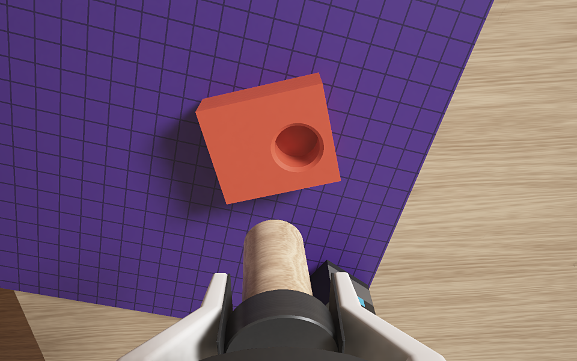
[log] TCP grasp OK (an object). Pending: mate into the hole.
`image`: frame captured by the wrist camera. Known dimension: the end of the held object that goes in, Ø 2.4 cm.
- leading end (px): (273, 244)
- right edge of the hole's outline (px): (320, 147)
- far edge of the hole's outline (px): (297, 168)
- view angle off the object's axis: 35.8°
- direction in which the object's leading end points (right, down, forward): [-0.07, -0.46, 0.89]
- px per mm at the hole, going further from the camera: 1.7
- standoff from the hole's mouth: 68 mm
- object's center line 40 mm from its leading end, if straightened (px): (271, 318)
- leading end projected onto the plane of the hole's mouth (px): (275, 170)
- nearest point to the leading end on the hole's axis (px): (303, 216)
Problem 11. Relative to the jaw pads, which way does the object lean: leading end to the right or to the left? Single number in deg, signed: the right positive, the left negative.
-3.3
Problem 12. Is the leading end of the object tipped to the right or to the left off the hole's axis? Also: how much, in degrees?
left, 3.3°
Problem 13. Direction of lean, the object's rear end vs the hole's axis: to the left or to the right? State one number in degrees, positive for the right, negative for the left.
3.3
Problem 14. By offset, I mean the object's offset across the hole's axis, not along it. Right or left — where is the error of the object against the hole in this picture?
Left
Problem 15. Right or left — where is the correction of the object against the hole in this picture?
Right
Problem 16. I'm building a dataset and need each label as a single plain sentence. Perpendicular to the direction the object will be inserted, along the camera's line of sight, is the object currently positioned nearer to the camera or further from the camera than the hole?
It is positioned further from the camera.
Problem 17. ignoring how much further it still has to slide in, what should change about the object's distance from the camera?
make it closer
